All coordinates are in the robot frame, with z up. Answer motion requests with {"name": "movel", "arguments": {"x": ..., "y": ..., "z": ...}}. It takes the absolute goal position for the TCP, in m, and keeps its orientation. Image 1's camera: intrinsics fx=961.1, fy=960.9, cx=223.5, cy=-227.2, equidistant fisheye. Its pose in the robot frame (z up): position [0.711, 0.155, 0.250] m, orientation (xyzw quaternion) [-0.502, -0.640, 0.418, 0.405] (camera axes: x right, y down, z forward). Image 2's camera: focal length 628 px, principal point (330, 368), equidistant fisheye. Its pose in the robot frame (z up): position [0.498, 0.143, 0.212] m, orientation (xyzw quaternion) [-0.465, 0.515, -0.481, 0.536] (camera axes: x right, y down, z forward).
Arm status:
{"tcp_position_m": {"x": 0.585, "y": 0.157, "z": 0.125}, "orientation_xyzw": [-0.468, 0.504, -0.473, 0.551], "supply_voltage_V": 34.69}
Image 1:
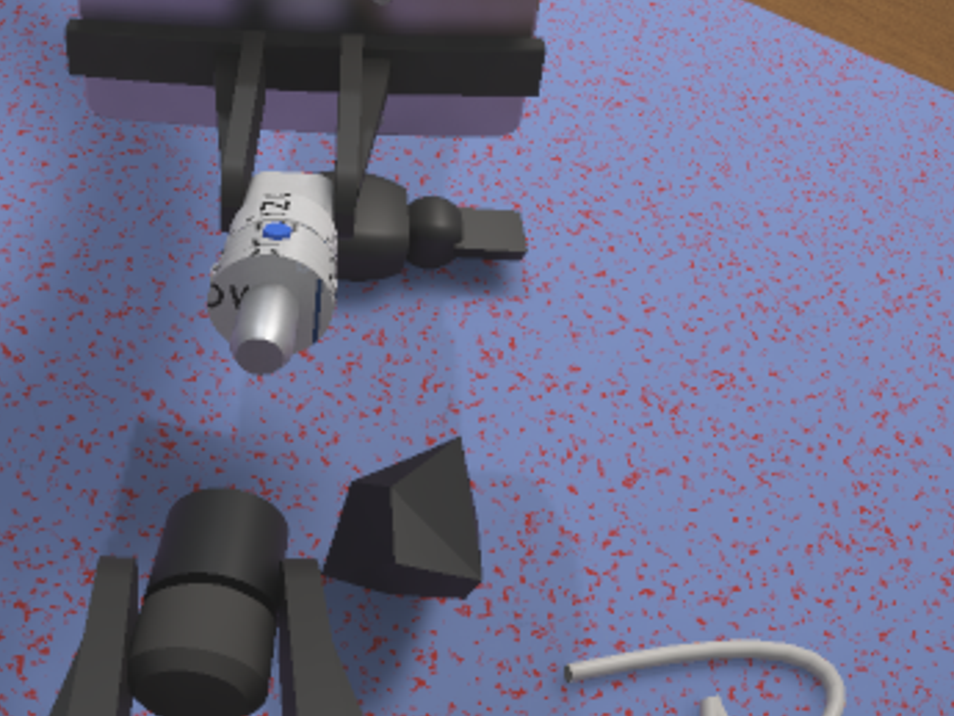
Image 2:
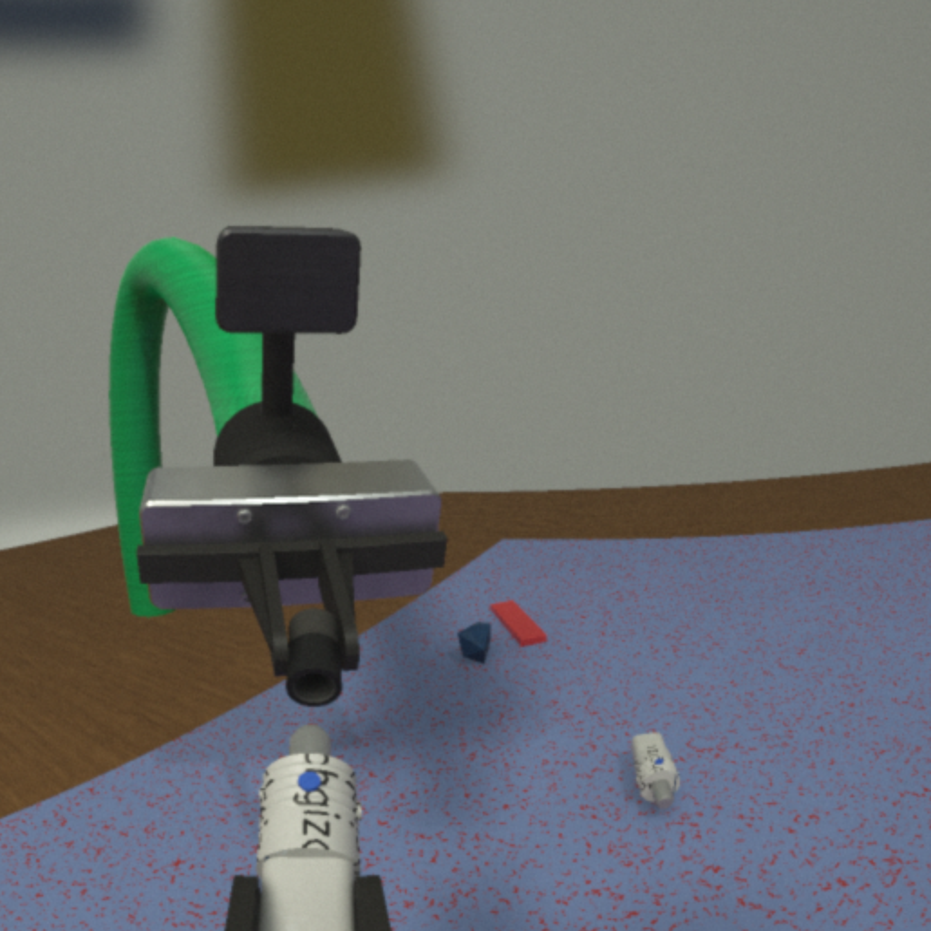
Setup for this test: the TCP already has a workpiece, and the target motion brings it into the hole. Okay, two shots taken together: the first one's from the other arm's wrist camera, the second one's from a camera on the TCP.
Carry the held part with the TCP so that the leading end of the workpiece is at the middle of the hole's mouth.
{"name": "movel", "arguments": {"x": 0.613, "y": 0.157, "z": 0.123}}
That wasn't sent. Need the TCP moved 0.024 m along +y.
{"name": "movel", "arguments": {"x": 0.585, "y": 0.181, "z": 0.125}}
